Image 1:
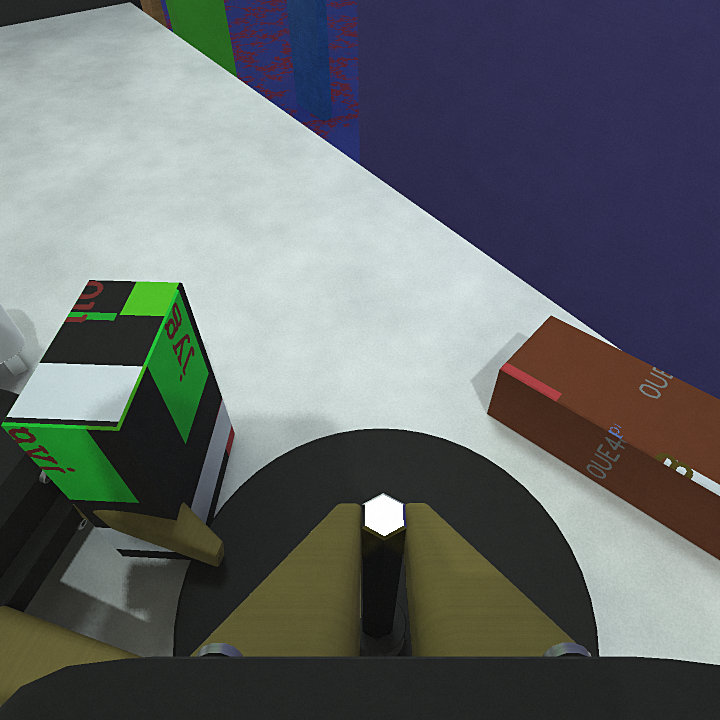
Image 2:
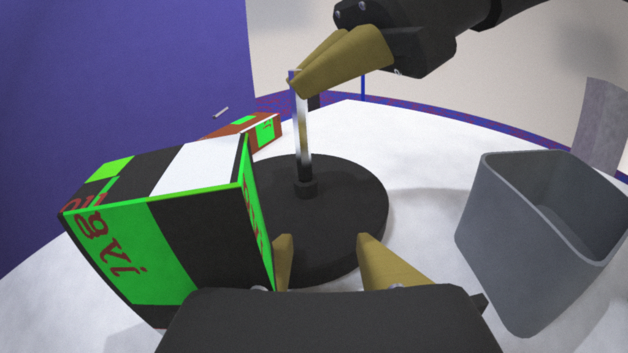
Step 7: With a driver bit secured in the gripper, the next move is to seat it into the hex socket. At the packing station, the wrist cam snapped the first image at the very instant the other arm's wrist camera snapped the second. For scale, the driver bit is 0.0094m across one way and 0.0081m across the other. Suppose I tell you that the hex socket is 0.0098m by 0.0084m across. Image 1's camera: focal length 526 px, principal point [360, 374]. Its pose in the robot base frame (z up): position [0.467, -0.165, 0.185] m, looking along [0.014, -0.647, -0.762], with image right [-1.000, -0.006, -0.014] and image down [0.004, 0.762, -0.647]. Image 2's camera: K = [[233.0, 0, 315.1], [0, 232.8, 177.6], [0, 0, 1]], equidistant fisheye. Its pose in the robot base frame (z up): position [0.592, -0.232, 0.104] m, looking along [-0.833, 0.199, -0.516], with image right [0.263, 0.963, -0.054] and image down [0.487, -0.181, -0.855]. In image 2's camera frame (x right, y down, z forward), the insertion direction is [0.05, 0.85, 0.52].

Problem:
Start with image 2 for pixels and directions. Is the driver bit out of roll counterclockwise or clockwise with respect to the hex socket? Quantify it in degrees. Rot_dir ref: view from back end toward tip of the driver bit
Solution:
0°

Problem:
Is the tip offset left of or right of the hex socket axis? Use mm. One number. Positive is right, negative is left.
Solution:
0.0
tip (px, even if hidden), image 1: [377, 621]
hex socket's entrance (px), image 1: [377, 622]
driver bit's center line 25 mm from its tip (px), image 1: [379, 592]
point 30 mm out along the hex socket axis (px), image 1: [378, 586]
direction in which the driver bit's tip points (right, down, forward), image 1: [0.01, 0.65, 0.76]
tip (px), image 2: [305, 177]
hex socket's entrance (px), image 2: [305, 179]
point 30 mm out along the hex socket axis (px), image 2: [301, 135]
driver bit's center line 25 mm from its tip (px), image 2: [302, 141]
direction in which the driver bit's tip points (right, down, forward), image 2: [0.06, 0.86, 0.51]
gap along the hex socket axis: 1.1 mm
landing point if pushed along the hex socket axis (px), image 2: [305, 179]
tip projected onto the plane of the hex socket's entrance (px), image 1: [377, 622]

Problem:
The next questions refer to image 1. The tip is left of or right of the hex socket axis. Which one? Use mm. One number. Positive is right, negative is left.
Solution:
0.0
